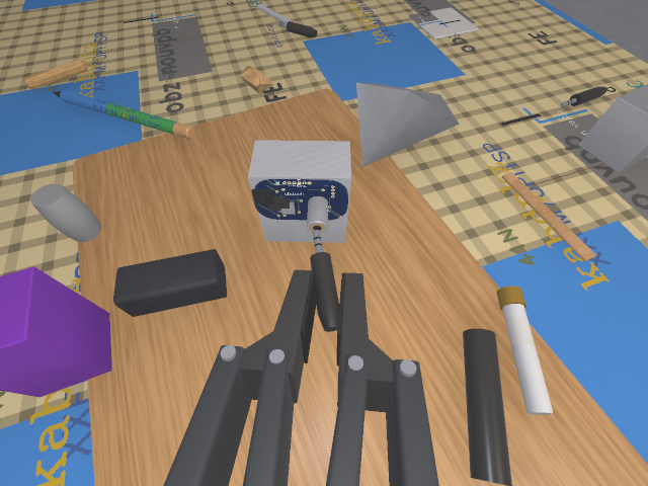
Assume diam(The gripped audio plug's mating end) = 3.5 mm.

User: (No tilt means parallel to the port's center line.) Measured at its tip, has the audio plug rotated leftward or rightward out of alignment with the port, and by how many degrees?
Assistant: Leftward, 9°
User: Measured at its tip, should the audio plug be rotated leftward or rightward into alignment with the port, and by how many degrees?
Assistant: Rightward, 9°
